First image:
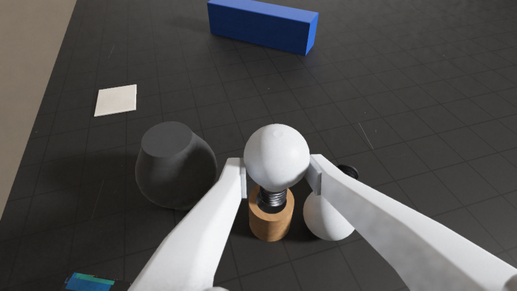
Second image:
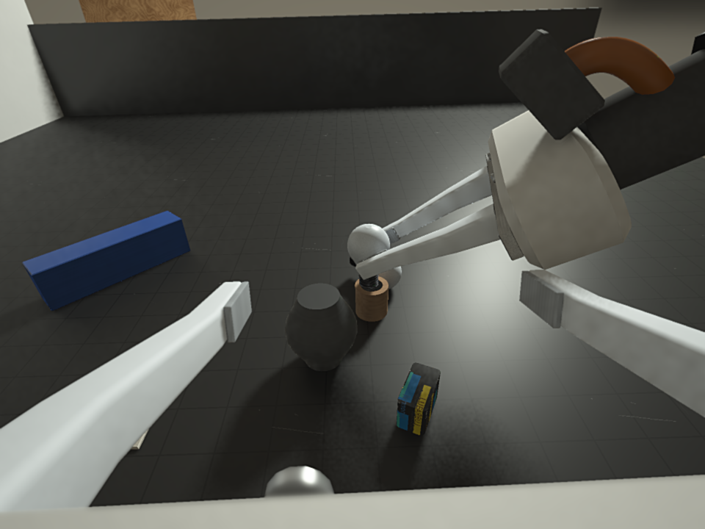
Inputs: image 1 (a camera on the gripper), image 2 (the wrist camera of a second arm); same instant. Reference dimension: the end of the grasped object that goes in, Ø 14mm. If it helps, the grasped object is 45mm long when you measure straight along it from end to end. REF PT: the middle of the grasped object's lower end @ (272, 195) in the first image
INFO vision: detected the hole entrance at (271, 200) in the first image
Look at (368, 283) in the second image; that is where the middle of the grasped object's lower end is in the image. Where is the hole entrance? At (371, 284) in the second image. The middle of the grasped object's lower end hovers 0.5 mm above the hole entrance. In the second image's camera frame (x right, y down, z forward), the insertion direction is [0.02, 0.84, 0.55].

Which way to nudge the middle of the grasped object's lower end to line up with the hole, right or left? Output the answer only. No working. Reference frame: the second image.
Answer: Right

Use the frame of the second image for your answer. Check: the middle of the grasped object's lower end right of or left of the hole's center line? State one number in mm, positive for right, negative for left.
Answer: -2.1

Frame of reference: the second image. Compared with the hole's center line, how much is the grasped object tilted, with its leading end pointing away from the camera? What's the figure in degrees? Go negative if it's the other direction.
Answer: 0.0

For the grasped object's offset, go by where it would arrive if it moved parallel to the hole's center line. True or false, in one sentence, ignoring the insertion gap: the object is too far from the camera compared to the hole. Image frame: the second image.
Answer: True, it is too far from the camera.
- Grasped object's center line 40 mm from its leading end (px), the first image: (277, 142)
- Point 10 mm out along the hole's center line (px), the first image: (272, 189)
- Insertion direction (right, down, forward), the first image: [0.01, 0.67, 0.74]
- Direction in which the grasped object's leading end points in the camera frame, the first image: [0.01, 0.67, 0.74]
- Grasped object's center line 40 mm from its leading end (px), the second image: (368, 233)
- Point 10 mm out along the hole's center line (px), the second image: (371, 273)
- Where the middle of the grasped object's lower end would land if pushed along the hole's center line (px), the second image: (368, 283)
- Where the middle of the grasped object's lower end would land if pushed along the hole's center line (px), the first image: (272, 196)

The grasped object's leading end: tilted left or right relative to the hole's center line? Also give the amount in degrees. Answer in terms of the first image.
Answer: 0.0°

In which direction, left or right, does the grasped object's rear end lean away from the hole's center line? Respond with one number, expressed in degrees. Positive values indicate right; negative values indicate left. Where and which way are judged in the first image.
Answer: 0.0
